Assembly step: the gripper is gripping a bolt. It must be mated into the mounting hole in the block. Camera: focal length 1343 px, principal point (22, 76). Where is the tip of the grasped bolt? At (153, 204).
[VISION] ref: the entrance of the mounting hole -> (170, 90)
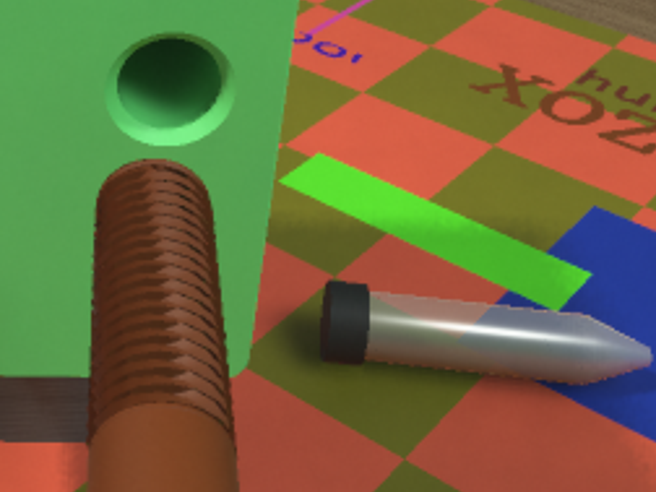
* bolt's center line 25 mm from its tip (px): (157, 324)
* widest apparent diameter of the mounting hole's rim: 106 px
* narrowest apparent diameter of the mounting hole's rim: 90 px
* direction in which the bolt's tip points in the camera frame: [0.07, -0.49, 0.87]
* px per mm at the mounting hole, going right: 6.5
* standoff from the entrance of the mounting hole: 29.6 mm
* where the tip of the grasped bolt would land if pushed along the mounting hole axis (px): (136, 95)
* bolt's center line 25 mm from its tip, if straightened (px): (171, 324)
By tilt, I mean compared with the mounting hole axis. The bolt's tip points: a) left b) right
b
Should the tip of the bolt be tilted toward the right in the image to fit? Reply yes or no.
no
